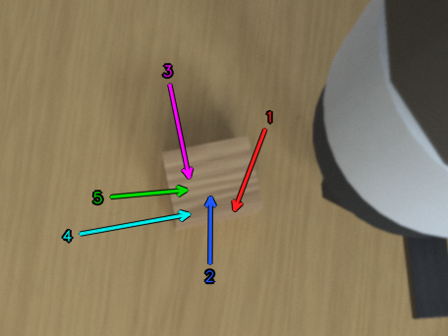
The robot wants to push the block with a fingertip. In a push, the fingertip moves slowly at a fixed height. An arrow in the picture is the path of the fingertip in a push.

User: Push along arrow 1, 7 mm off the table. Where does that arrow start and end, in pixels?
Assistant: From (264, 129) to (234, 209)

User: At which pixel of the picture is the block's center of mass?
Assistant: (210, 184)

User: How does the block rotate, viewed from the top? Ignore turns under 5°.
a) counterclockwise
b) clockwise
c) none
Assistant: b
